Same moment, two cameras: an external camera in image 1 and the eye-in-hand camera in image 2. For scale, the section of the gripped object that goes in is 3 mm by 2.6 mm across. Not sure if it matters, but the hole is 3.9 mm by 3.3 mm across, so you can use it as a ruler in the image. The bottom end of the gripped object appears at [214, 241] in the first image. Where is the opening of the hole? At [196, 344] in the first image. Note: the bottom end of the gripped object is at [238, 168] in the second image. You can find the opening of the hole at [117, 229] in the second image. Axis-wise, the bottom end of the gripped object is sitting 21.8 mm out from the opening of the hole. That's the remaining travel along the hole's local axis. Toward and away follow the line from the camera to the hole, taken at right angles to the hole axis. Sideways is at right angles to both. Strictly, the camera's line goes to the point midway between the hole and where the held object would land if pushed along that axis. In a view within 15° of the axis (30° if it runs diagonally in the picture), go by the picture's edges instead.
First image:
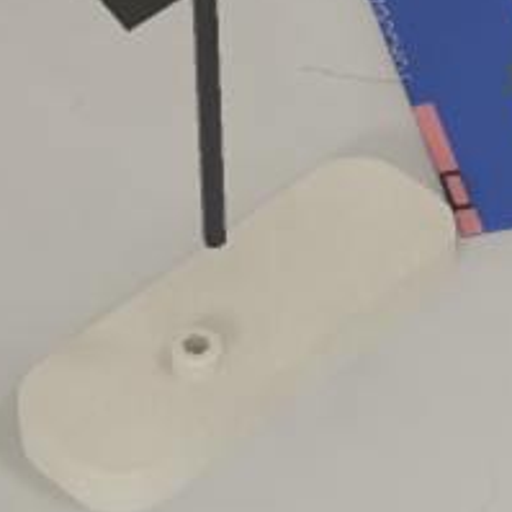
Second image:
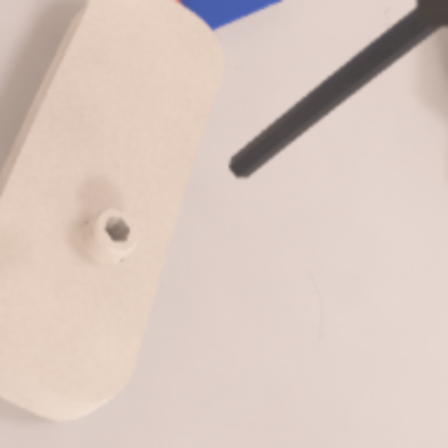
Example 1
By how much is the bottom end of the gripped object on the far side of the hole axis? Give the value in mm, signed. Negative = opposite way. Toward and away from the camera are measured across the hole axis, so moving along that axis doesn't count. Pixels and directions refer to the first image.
-3
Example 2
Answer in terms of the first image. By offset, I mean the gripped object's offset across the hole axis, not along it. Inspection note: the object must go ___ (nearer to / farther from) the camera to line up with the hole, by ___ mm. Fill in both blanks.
Farther from, 3 mm
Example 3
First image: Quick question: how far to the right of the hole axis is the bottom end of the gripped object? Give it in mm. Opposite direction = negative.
+3
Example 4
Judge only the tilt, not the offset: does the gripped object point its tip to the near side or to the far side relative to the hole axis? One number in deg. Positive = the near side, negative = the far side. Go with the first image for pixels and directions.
0
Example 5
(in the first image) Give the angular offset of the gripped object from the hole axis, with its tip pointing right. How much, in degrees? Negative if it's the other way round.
0
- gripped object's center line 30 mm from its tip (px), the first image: [207, 58]
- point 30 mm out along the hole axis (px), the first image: [187, 176]
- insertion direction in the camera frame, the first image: [-0.02, 0.70, 0.71]
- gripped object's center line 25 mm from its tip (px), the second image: [379, 55]
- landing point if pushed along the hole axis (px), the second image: [146, 246]
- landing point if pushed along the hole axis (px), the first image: [219, 362]
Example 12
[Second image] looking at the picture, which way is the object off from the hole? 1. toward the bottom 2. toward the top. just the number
1
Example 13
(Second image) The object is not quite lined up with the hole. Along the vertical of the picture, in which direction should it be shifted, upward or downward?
Upward
